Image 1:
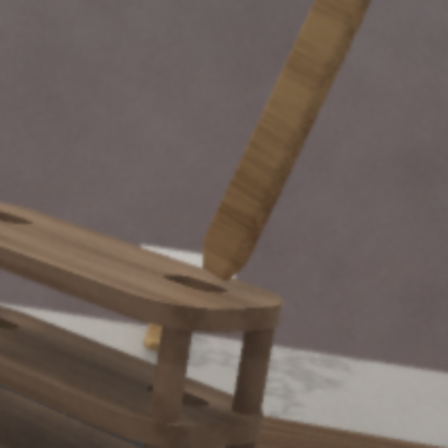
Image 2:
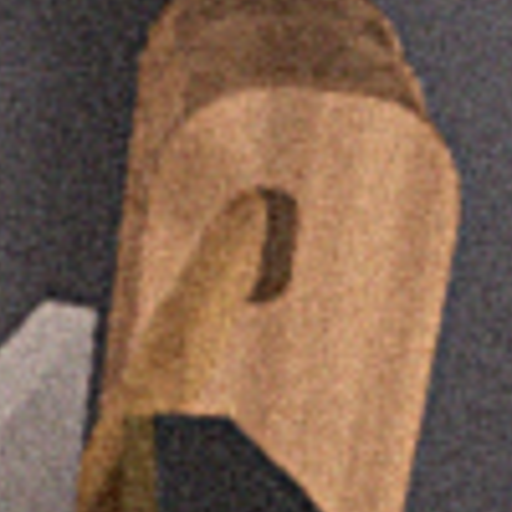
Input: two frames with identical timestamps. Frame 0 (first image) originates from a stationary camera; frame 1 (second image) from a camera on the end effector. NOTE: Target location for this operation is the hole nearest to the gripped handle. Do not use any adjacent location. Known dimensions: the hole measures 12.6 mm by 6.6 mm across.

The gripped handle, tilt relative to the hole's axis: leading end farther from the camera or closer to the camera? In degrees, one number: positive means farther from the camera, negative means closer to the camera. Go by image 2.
14

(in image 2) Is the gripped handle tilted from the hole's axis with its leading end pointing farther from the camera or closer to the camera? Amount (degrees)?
farther, 14°

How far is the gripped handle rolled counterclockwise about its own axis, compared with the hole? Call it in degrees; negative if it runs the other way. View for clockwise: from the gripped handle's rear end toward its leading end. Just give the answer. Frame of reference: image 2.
1

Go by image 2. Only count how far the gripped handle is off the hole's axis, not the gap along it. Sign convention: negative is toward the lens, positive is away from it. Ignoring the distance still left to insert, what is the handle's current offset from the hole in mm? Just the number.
-2.8

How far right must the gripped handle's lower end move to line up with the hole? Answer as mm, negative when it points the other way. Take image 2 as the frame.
1.1
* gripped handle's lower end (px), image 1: (214, 273)
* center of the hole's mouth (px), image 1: (195, 283)
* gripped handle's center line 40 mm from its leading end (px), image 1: (321, 45)
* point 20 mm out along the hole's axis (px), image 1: (213, 162)
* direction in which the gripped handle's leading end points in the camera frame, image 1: [-0.41, 0.85, 0.33]
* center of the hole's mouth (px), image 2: (261, 245)
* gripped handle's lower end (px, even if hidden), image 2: (247, 230)
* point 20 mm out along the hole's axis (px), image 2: (279, 340)
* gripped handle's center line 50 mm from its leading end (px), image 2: (169, 369)
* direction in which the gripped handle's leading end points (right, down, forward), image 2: [0.18, -0.12, 0.98]
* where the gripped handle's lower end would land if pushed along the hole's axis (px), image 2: (245, 221)
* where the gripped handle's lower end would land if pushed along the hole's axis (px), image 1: (212, 286)

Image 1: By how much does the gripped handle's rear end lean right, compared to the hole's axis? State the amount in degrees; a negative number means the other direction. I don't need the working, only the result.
16

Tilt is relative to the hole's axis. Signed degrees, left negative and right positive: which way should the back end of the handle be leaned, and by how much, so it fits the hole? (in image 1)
-16°

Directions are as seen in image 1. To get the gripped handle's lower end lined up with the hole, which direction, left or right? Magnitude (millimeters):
left, 3.0 mm

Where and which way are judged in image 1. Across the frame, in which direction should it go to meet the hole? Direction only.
left
